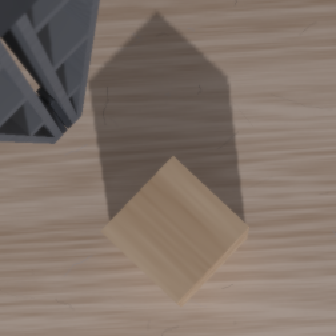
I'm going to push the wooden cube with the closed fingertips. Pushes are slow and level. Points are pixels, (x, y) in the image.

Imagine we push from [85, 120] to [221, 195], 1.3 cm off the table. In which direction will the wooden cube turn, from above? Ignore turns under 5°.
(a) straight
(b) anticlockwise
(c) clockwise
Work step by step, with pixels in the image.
In the image, it goes mostly right.
The center of mass is at [177, 235].
The push's line passes above the center of mass.
Pushing right, above the center of mass, turns it clockwise.
Answer: c
